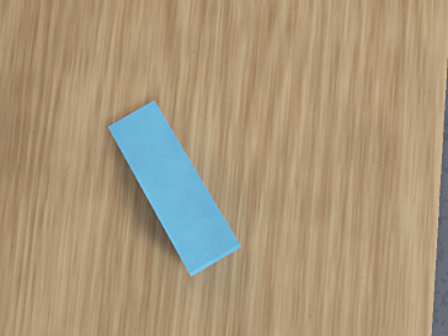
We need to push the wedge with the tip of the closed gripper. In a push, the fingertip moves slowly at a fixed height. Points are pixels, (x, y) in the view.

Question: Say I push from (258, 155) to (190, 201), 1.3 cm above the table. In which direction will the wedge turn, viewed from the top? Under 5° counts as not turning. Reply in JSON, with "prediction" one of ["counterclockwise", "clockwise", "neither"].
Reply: {"prediction": "neither"}
